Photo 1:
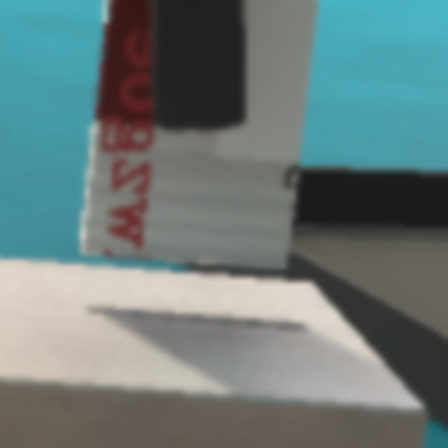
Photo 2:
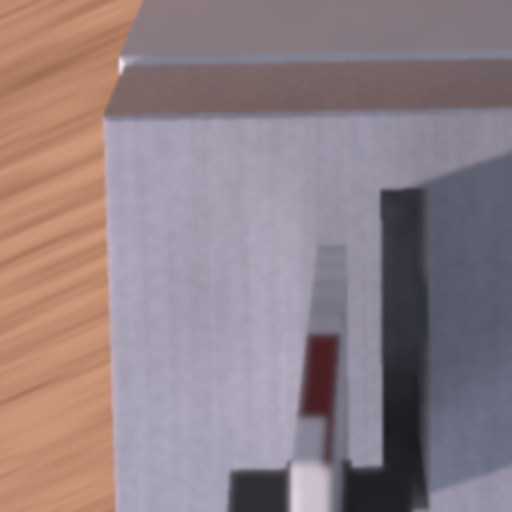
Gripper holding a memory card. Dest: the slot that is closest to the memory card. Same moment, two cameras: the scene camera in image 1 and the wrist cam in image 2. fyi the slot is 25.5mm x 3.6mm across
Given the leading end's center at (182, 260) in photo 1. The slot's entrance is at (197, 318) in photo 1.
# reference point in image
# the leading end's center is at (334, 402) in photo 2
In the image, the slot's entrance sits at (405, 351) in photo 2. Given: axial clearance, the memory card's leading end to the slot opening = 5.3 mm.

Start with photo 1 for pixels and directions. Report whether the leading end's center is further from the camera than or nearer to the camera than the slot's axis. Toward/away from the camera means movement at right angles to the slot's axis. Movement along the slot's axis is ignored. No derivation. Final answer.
Further

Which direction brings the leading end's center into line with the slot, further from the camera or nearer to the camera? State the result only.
Nearer

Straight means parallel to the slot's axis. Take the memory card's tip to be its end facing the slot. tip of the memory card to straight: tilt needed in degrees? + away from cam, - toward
+3°
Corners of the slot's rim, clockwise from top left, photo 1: (85, 305), (303, 322), (310, 330), (90, 313)
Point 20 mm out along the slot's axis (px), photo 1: (220, 147)
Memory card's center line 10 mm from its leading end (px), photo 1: (192, 175)
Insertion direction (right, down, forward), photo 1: [-0.10, 0.97, 0.23]
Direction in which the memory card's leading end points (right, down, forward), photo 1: [-0.09, 0.98, 0.19]
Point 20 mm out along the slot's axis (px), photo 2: (423, 484)
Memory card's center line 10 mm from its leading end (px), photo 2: (329, 471)
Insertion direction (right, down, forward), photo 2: [-0.04, -0.14, 0.99]
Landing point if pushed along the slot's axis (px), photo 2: (332, 371)
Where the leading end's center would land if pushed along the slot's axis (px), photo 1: (177, 304)

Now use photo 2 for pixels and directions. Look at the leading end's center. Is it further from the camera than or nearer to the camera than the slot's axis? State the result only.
Further

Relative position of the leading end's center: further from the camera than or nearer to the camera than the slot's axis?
Further
